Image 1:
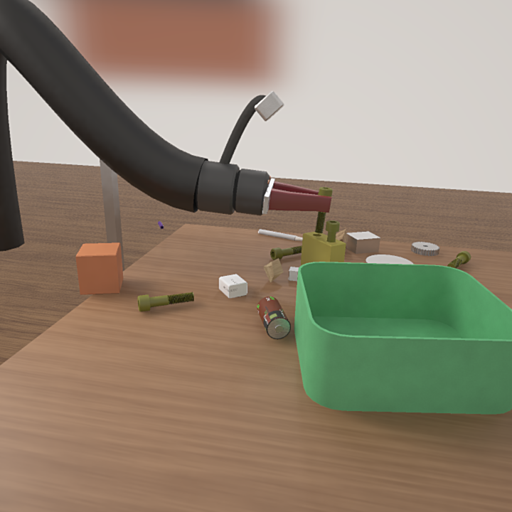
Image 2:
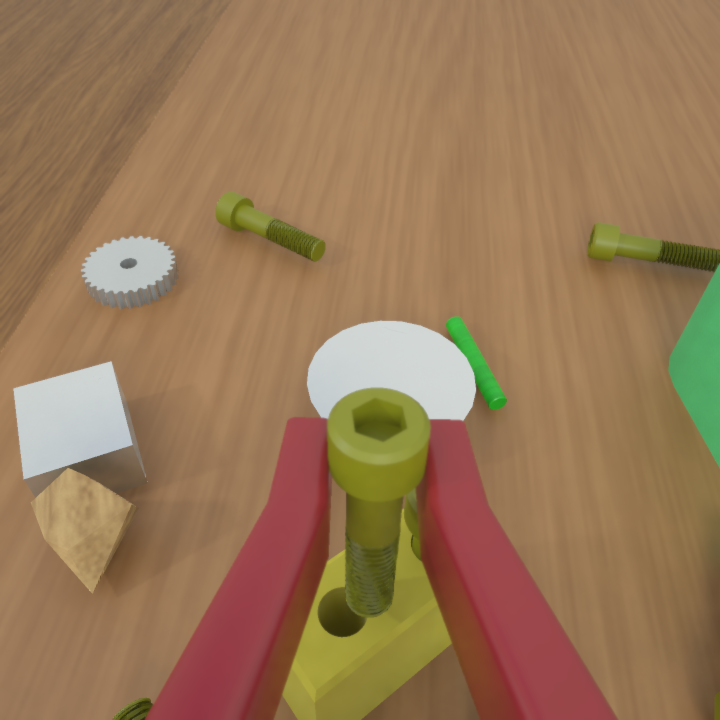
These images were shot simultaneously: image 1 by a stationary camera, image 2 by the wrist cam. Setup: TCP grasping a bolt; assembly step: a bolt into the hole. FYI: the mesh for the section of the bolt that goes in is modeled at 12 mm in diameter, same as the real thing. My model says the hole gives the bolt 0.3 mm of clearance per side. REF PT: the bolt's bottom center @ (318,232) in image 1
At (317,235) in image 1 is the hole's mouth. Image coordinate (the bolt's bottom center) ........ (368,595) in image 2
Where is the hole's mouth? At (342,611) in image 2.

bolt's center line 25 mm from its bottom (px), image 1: (321,215)
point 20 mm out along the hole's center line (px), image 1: (318,221)
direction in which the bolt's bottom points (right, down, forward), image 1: [-0.11, 0.93, 0.35]
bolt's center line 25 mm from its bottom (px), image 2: (372,538)
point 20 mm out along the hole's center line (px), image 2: (342,576)
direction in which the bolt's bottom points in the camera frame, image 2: [-0.02, 0.74, 0.67]
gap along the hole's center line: 6 mm
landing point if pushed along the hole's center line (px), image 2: (368,605)
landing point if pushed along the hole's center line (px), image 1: (318,236)
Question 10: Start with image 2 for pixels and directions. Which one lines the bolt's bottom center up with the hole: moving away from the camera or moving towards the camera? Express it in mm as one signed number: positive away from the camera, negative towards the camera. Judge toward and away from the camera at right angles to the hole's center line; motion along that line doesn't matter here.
-2
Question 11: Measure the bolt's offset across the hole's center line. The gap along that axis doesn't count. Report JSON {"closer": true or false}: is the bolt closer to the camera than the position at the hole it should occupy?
{"closer": false}
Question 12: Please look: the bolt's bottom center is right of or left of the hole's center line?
right
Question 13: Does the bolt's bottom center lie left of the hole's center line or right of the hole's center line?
right
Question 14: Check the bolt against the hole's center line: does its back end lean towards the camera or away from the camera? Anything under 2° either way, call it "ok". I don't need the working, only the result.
away
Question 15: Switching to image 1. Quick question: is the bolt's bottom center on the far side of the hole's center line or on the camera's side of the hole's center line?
camera's side
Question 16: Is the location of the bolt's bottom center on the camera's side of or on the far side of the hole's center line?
camera's side
